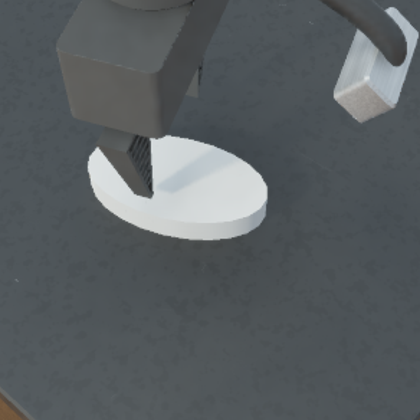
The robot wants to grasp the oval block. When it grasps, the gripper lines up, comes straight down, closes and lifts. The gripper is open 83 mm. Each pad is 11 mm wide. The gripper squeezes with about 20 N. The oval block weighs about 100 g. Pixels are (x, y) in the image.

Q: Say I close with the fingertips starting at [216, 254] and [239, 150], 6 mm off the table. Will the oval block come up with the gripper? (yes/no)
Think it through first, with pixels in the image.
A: Way in: clear.
The fingers overlap it by 13 mm from their tips.
Width at the pads: 55 mm
Once gripped, the pads press on it about 20° from head-on.
Weight: about 100 g
Center of mass: [177, 186], 34 mm horizontally from the middle of where it's gripped
The pads can hold that.
Answer: yes
